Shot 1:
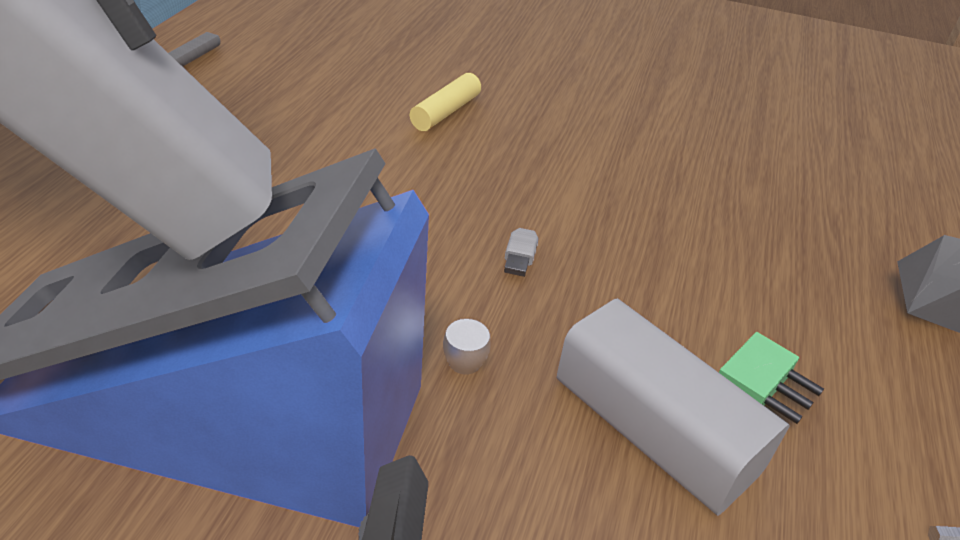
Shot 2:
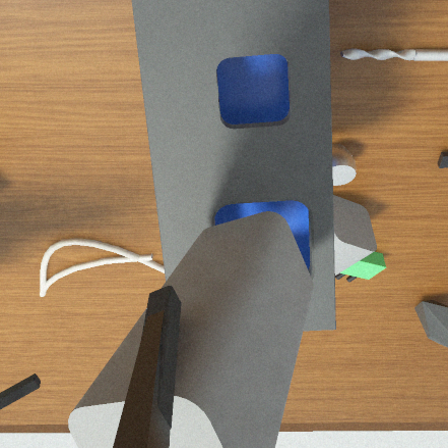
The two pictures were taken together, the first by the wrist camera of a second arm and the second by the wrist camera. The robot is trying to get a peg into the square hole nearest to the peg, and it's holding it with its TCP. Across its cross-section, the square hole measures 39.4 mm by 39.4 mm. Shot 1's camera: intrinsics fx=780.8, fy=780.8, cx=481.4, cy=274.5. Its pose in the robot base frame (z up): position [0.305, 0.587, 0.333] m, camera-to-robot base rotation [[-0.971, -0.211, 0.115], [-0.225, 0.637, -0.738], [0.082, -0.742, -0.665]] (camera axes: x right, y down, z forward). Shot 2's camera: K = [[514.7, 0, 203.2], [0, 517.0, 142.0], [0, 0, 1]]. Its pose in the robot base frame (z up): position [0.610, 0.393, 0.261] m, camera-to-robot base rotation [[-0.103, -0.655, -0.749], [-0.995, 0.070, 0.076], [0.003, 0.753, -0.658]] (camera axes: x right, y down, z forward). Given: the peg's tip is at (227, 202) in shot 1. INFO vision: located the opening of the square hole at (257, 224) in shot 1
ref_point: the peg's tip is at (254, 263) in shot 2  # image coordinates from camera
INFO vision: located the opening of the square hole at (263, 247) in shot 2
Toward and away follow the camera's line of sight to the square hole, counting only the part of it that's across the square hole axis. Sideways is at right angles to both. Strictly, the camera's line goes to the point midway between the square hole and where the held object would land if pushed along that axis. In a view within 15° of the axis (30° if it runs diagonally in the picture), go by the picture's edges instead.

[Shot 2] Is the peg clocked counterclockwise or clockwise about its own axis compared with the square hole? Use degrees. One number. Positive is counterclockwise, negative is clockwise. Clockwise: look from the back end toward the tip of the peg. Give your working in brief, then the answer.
Across its tip, its midline runs from (212, 273) to (300, 252)
Matched to the square hole, that would run from (208, 259) to (304, 267)
So it's rolled about 20° counterclockwise
Answer: 20

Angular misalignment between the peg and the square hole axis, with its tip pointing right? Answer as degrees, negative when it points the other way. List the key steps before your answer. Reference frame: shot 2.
Tip at (254, 263)
50 mm back along its center line: (215, 346)
If it were straight, that would be at (261, 347)
The difference has a component of 45.6 px left
At about 3.32 px/mm, that's 45.6 / 3.32 = 13.7 mm
Its back end leans asin(13.7 / 50) = 16° that way, so its tip points right
Answer: 16
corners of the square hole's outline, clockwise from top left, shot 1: (242, 207), (319, 178), (274, 244), (191, 271)
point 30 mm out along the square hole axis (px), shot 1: (204, 156)
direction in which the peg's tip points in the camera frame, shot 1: [0.49, 0.54, 0.69]
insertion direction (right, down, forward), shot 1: [0.46, 0.74, 0.50]
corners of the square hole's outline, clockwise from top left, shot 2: (212, 206), (310, 200), (313, 287), (220, 291)
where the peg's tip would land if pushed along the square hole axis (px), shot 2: (253, 247)
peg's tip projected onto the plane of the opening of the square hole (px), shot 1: (251, 231)
